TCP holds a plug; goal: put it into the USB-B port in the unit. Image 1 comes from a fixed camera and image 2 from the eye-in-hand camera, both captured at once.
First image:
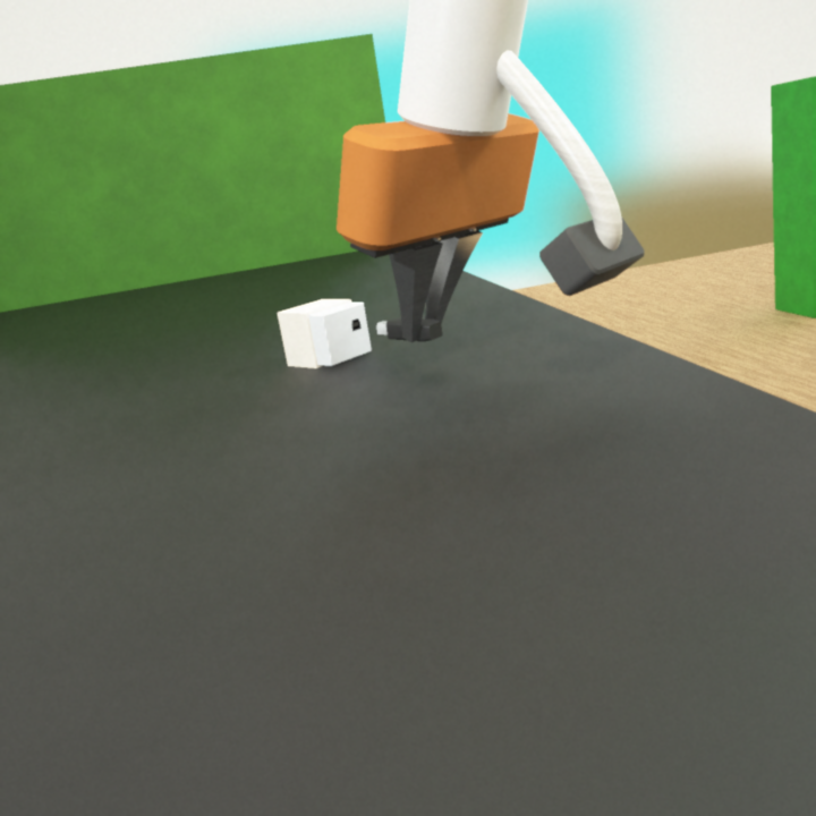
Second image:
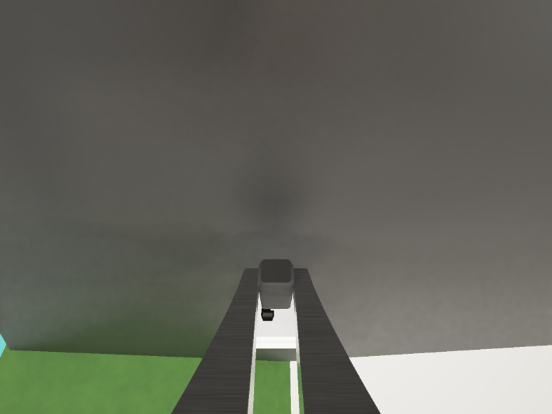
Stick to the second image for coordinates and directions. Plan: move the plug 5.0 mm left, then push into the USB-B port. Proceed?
Yes. It's already straight, so go ahead.
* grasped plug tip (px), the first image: (380, 327)
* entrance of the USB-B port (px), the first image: (356, 324)
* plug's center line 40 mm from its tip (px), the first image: (425, 330)
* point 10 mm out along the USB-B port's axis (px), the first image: (365, 324)
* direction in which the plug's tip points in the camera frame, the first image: [-0.74, -0.11, 0.67]
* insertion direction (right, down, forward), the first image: [-0.72, -0.09, 0.68]
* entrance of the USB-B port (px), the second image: (267, 314)
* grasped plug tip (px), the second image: (275, 303)
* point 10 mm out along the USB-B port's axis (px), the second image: (267, 311)
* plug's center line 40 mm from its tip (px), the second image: (275, 278)
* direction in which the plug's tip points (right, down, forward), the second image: [0.00, 0.56, 0.83]
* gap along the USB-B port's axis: 29.7 mm
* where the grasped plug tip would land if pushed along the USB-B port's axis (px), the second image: (275, 314)
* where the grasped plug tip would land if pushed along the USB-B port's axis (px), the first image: (351, 326)
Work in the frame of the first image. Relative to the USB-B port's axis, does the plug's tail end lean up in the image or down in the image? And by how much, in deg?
down, 1 degree
